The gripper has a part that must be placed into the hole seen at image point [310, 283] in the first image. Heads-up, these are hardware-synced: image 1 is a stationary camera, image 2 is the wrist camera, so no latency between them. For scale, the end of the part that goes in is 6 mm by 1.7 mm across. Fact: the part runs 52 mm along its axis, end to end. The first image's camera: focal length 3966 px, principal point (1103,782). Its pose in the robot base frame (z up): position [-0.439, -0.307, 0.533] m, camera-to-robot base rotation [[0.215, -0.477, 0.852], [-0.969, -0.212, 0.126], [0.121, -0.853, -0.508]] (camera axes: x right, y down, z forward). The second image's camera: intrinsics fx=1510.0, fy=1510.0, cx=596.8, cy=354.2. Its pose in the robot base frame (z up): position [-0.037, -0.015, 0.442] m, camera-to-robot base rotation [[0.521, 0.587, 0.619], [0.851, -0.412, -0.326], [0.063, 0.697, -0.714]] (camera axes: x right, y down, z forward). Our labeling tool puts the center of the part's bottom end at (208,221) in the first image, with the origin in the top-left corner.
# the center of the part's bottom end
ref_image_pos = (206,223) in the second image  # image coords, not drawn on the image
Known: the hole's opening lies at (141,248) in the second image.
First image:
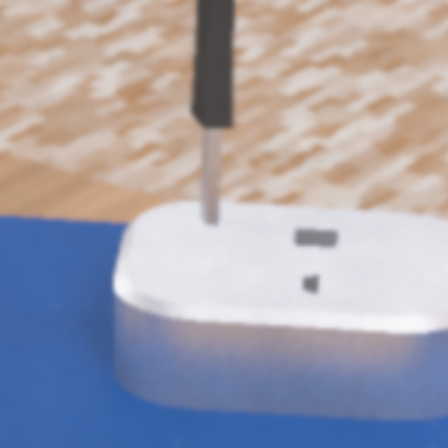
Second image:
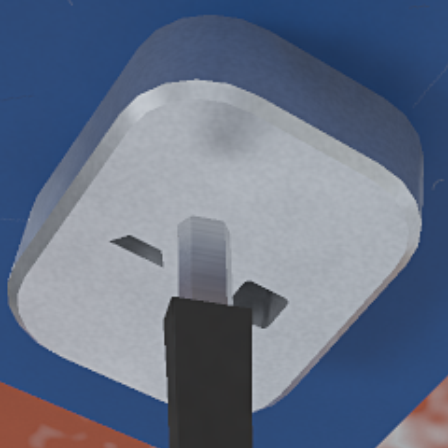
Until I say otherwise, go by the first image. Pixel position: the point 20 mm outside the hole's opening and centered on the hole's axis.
(313,149)
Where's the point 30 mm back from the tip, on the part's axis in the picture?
(215,4)
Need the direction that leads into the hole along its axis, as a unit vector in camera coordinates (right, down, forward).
[-0.12, 0.85, 0.51]
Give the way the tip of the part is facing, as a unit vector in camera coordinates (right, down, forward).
[-0.11, 0.92, 0.36]
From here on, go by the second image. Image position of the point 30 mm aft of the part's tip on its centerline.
(210,433)
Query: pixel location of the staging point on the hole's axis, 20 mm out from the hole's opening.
(113,364)
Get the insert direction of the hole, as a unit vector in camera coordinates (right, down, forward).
[-0.06, -0.70, 0.71]
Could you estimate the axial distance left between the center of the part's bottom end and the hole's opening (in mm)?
8 mm
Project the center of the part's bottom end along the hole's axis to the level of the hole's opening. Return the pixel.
(213,182)
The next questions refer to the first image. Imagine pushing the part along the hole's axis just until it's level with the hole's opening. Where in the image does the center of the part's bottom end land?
(208,271)
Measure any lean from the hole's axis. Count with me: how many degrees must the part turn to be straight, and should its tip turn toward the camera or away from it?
9 degrees, away from the camera.
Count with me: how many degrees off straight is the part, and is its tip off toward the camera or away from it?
9 degrees, toward the camera.
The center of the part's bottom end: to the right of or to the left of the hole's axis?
Left
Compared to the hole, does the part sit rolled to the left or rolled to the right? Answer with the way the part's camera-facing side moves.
Right
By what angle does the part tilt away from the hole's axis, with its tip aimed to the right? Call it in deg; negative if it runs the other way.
-1
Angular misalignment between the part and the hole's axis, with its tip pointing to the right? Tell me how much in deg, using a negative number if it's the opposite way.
-1
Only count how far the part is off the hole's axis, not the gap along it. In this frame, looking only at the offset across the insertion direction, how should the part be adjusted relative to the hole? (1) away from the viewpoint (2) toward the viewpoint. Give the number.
2
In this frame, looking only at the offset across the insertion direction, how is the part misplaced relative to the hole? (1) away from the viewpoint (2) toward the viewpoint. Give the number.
1
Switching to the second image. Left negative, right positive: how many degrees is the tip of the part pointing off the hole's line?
-8°
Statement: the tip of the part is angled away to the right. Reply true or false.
false
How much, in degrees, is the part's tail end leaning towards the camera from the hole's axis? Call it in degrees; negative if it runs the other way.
-4
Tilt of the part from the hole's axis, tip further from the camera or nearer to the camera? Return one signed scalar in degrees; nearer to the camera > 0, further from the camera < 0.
+4
